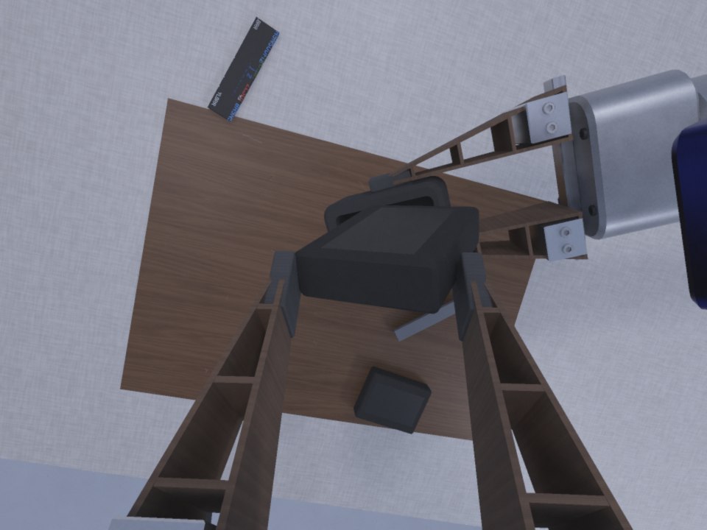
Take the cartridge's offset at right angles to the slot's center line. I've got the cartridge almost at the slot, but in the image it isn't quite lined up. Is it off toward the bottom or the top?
top

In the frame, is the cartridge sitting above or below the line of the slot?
Above

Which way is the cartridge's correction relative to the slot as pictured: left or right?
Left

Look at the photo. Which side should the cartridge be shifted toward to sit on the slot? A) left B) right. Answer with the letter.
A

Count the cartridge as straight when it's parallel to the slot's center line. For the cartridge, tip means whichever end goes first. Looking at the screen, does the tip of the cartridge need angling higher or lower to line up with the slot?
Lower

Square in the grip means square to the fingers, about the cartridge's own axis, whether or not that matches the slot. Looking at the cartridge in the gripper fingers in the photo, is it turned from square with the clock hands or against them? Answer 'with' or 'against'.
against

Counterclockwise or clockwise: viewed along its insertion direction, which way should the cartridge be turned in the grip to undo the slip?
It should be turned clockwise in the grip.

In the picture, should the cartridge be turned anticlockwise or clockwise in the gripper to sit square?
clockwise

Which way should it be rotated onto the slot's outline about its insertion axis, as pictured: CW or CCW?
CCW

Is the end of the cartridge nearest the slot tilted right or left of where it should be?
right

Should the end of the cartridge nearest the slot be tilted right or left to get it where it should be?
left
